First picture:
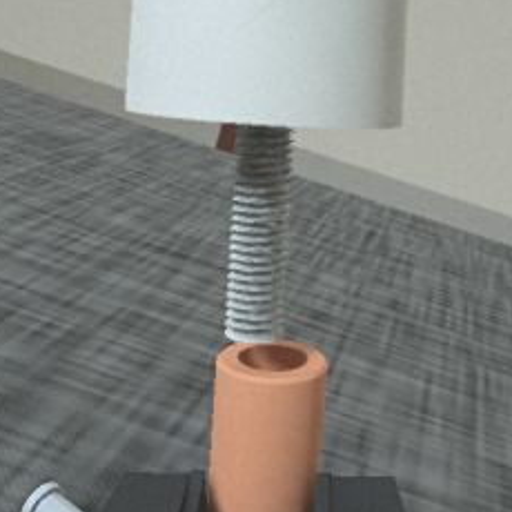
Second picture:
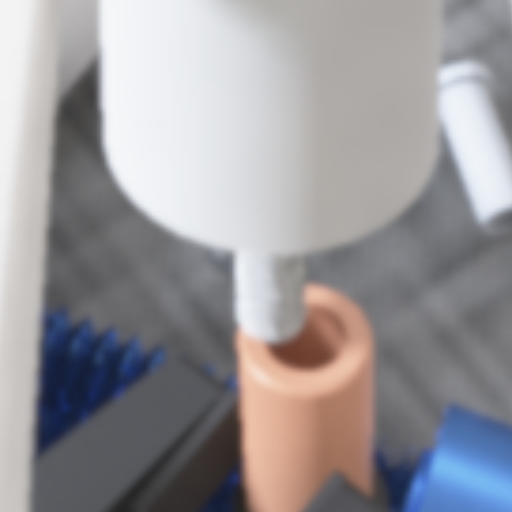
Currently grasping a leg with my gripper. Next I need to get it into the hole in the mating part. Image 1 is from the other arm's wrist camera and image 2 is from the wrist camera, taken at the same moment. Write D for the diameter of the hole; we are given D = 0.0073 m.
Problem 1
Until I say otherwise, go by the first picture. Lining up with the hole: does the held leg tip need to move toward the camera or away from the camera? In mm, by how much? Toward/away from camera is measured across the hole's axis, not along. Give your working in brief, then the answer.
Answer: The first picture: leading end at (254, 335), hole at (272, 357)
The second picture: leading end at (271, 315), hole at (305, 336)
Let g be the gap along the axis, d the offset away from the first picture's camera, and s the offset to the right in the first picture
s ≈ -2.1 mm
In the first picture it looks 2.0 mm out along the axis: 0.93 g + 0.37 d = 2.0
In the second picture it looks -2.8 mm across the axis (right is positive): 0.64 d + 0.77 s = -2.8
Solving: g = 2.9 mm, d = -1.8 mm
=> away, 1.8 mm
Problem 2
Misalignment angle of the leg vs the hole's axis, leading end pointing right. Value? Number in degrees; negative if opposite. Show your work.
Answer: Leading end at (254, 335)
30 mm back along its center line: (271, 35)
If it were straight, that would be at (274, 35)
The difference has a component of 3.4 px left
At about 10.43 px/mm, that's 3.4 / 10.43 = 0.3 mm
Its rear end leans asin(0.3 / 30) = 1° that way, so its leading end points right
=> 1
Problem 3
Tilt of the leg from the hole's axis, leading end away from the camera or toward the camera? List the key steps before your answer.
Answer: If it were straight, the leg would be seen about 70° from end-on
It's seen about 73° from end-on
Its rear end leans 73 - 70 = 3° away from the camera, so its leading end points toward the camera
=> toward
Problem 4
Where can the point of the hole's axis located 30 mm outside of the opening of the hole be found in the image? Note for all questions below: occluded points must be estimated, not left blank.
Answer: (293, 67)
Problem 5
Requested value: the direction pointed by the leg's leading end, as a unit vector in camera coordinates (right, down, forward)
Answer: [-0.07, 0.99, 0.09]
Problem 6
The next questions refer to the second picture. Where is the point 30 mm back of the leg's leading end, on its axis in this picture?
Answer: (271, 52)
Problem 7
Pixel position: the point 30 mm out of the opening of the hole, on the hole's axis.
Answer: (298, 90)
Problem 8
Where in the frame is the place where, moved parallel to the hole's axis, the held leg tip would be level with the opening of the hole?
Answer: (272, 338)
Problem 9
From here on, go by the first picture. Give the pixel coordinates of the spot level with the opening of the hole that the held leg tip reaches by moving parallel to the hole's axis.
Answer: (252, 363)
